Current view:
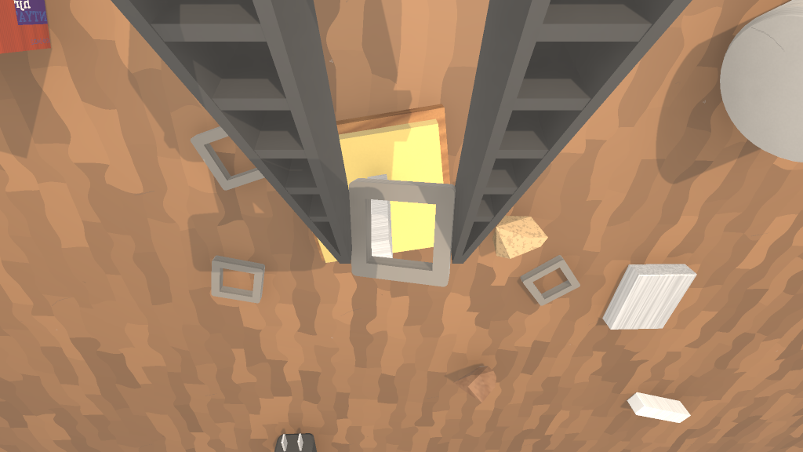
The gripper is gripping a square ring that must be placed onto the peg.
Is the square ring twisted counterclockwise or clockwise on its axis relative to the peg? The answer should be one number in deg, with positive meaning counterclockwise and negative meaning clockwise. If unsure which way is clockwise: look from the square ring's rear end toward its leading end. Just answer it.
-8
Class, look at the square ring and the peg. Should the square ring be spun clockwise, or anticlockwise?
anticlockwise
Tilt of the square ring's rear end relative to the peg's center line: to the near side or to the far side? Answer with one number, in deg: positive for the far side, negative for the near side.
-13
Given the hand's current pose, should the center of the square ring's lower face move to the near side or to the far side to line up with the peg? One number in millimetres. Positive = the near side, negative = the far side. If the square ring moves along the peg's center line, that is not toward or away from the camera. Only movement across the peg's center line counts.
-15.7
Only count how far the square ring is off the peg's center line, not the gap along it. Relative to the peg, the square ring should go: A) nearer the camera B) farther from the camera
B
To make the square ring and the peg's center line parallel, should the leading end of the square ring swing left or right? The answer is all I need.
Left
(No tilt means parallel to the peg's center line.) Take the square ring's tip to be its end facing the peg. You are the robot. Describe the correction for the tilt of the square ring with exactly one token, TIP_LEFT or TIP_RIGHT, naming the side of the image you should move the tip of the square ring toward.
TIP_LEFT
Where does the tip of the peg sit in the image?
(377, 253)
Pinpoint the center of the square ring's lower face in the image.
(403, 229)
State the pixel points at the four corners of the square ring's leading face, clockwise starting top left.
(355, 177), (456, 184), (449, 278), (357, 267)
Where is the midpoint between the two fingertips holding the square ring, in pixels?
(401, 241)
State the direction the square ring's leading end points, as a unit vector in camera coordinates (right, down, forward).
[0.22, -0.33, 0.92]
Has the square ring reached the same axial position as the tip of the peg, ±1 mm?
No
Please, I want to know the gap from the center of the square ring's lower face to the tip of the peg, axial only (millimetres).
10.7
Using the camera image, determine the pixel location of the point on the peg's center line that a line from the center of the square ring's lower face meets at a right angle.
(377, 274)
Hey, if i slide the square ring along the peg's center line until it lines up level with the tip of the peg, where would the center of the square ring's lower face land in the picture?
(401, 209)
